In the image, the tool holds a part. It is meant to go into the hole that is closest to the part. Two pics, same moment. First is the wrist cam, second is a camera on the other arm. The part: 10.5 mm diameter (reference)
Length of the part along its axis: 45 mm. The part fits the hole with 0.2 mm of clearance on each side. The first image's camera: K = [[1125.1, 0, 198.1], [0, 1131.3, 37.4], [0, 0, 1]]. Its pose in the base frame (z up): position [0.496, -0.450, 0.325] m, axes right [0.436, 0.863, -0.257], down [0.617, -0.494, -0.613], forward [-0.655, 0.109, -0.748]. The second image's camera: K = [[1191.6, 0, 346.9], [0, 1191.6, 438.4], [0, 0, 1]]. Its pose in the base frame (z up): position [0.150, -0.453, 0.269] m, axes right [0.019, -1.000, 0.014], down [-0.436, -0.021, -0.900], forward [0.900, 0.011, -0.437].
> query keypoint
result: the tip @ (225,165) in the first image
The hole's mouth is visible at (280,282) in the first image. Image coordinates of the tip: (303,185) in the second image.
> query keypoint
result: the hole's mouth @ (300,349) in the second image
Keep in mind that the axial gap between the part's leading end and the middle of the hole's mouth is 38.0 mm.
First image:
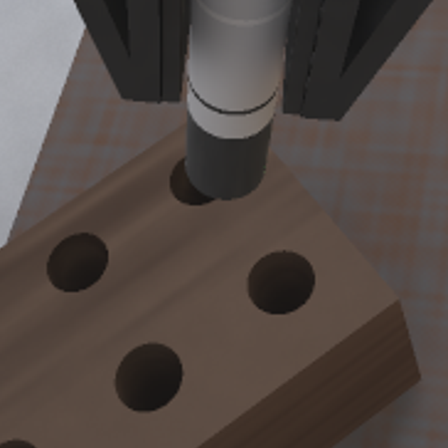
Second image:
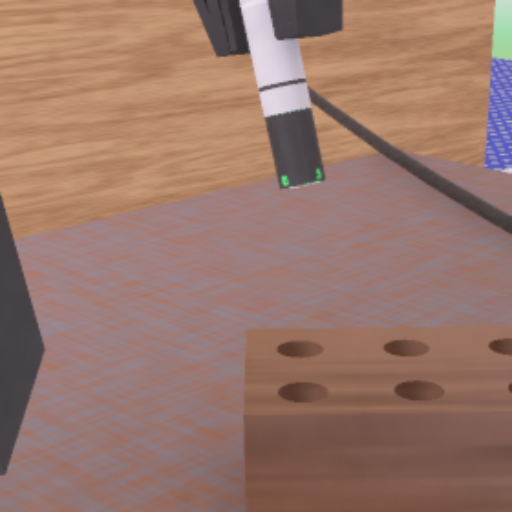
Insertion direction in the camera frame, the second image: [-0.01, 0.90, 0.44]
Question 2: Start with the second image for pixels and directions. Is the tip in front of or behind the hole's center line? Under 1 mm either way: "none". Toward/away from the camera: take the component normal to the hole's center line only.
Behind
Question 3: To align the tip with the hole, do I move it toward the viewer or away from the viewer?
Toward
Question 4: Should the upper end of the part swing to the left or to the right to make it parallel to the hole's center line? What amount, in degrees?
Right, 12°
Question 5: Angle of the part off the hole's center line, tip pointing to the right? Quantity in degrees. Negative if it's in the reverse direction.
12
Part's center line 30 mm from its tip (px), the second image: (274,45)
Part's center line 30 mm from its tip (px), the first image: (238,31)
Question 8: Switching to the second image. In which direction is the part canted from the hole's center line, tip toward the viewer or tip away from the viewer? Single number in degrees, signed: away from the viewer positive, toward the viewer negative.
-12
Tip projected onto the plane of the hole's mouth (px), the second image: (303,345)
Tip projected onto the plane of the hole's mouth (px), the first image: (283,294)
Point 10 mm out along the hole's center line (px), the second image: (299,308)
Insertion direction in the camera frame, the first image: [0.26, 0.61, 0.75]
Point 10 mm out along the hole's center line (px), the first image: (267,251)
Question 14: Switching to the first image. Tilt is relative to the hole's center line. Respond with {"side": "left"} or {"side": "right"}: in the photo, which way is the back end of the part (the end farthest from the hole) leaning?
{"side": "right"}
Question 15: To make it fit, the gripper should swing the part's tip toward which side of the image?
Right
